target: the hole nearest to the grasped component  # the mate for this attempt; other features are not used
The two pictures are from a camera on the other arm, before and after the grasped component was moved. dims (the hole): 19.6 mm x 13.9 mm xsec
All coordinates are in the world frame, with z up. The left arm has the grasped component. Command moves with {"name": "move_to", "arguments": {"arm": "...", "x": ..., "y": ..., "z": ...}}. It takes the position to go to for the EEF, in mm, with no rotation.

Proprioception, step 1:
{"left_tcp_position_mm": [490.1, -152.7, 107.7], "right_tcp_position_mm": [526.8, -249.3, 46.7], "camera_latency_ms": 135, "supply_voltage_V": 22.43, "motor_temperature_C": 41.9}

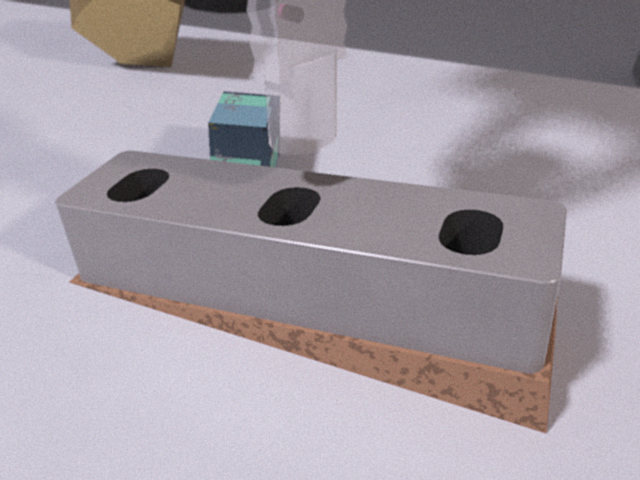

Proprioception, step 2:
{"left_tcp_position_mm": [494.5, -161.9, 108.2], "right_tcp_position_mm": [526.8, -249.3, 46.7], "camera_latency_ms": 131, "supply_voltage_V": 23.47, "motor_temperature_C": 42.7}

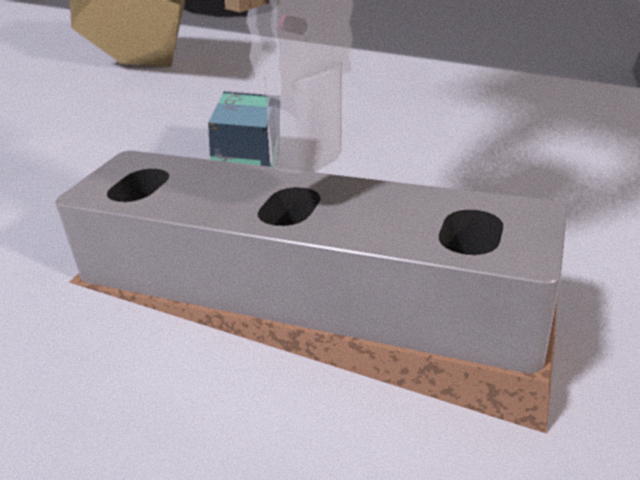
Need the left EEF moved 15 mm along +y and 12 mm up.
{"name": "move_to", "arguments": {"arm": "left", "x": 494.5, "y": -146.9, "z": 120.2}}
